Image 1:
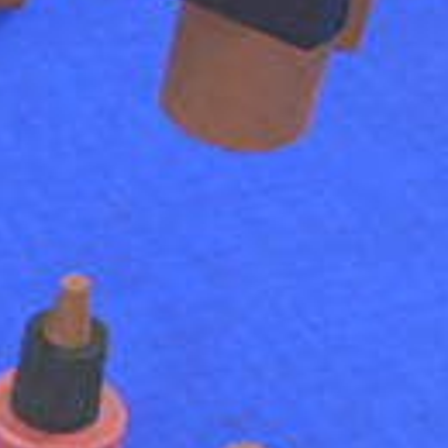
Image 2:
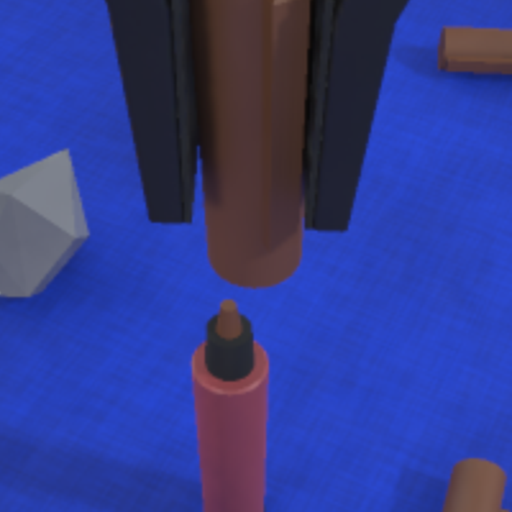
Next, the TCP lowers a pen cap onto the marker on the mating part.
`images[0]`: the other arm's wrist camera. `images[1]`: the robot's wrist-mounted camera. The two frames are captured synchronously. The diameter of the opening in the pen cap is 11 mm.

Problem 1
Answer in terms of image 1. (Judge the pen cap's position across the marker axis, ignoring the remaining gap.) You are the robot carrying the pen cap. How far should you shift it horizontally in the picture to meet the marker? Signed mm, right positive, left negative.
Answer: -11.5 mm
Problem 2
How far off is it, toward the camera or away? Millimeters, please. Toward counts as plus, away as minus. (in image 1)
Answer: +1.3 mm
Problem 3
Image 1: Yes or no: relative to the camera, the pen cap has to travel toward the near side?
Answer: No
